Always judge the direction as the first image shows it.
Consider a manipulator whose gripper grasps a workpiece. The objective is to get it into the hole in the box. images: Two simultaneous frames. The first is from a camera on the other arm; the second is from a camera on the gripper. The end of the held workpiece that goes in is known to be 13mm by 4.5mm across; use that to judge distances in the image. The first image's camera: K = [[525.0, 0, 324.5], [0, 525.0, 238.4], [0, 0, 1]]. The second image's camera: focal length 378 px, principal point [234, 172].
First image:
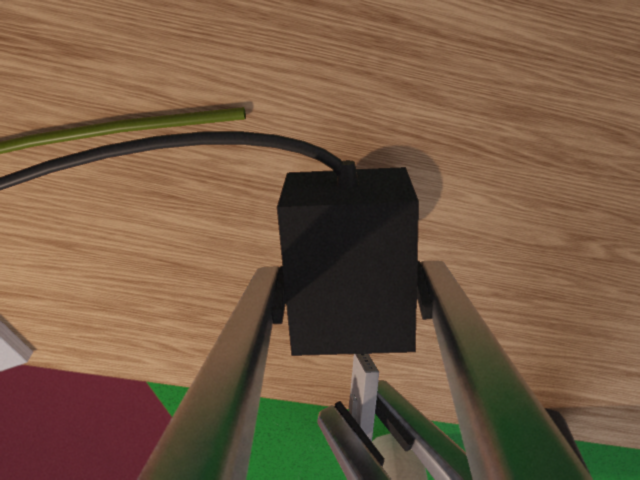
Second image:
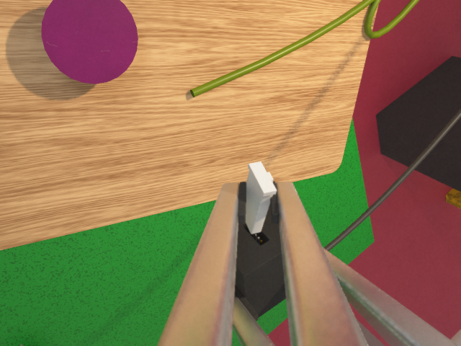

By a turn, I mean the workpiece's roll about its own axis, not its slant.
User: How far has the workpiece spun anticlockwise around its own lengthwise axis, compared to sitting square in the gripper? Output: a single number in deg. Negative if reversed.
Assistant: -22
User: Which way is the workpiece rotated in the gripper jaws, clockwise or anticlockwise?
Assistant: clockwise
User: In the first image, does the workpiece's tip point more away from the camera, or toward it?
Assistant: toward
